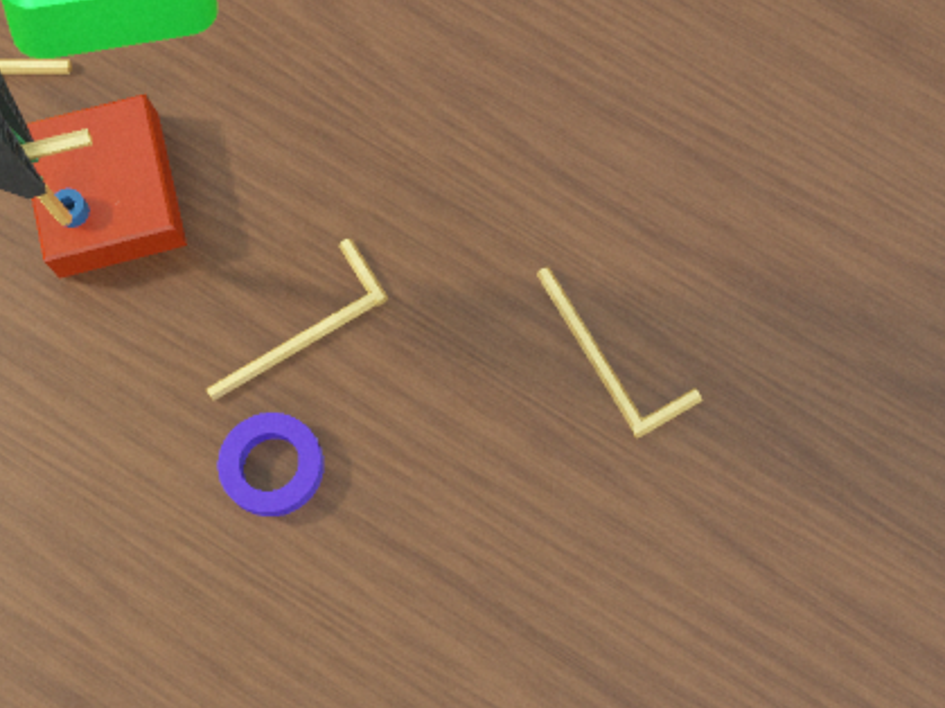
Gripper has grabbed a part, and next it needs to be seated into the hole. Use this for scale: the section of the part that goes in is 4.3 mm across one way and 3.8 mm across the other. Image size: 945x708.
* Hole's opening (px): [66, 204]
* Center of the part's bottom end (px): [65, 218]
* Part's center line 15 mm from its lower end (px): [52, 203]
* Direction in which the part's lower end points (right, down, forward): [-0.07, 0.24, 0.97]
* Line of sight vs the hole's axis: 27 degrees
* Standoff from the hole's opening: 6.1 mm
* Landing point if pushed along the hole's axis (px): [71, 226]

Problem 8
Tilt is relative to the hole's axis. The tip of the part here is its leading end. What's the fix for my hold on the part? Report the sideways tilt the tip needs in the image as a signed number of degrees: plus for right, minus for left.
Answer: 4°

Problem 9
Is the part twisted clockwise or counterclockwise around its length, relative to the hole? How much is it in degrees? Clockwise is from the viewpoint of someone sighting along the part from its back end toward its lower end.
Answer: Hard to tell from this view: probably between 25 degrees clockwise and 12 degrees counterclockwise. I'd look again from closer, or from another side.

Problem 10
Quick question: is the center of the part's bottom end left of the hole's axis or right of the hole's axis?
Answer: Right

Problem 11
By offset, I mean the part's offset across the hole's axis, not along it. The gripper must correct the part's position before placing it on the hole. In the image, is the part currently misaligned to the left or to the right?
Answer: To the right

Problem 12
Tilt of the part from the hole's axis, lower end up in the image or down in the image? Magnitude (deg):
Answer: 4 degrees up

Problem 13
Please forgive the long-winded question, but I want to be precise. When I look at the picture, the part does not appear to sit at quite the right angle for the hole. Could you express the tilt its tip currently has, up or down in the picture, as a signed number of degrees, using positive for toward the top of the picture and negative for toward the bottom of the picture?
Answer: +4°

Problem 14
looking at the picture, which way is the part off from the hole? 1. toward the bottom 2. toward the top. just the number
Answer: 1

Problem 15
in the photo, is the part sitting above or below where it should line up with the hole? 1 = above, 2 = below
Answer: 2
